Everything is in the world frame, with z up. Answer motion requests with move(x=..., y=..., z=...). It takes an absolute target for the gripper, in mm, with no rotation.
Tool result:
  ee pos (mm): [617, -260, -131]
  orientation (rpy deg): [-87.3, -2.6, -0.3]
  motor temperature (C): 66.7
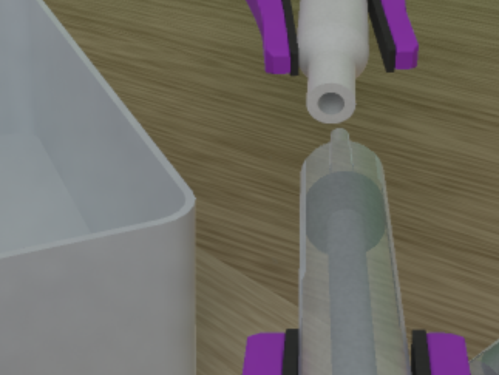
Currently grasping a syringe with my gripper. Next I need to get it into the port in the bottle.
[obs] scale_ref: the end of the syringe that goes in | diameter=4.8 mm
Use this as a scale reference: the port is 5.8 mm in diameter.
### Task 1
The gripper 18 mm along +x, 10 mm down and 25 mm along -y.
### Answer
move(x=635, y=-285, z=-141)
